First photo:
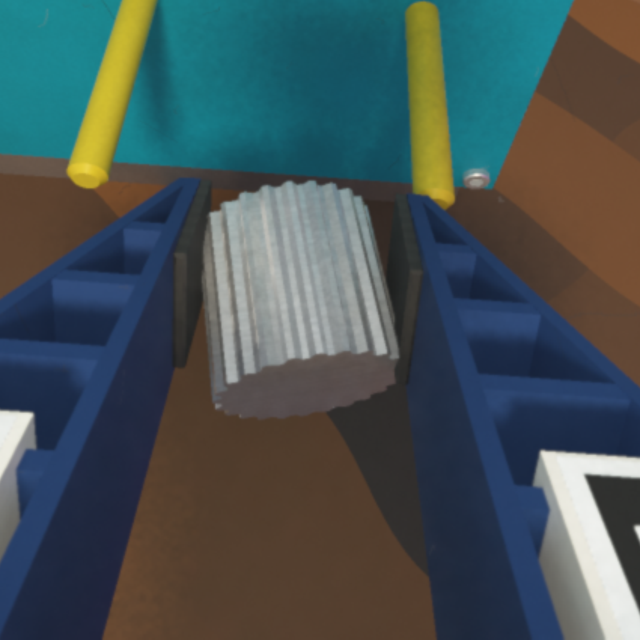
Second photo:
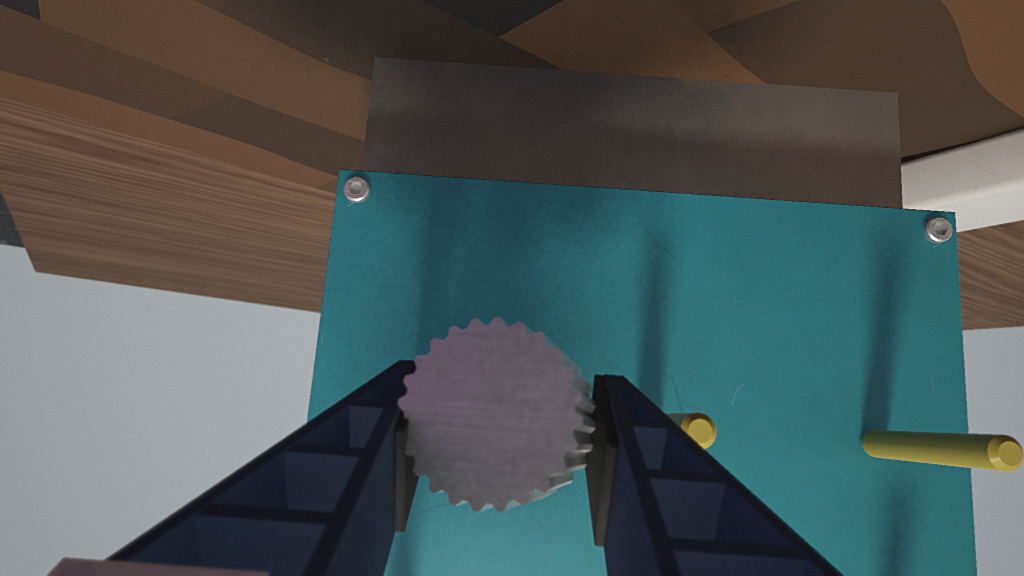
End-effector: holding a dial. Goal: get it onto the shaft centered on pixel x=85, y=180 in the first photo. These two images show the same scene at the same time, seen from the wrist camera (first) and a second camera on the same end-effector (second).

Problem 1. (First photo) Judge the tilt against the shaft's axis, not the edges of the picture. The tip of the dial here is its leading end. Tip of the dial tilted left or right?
Left
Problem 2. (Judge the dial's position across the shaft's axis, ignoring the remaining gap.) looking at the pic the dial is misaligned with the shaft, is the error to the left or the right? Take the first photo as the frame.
to the right
